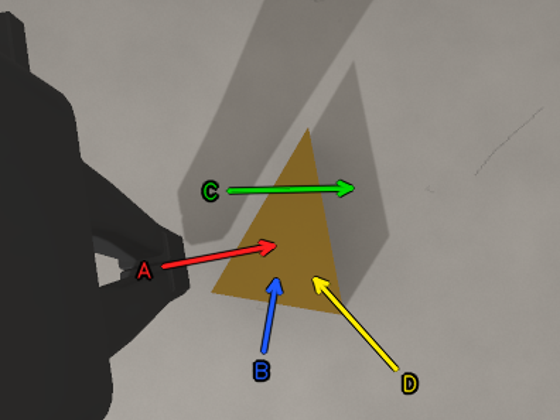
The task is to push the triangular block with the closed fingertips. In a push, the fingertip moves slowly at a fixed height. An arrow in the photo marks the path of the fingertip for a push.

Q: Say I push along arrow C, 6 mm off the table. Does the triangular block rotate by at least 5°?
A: Yes
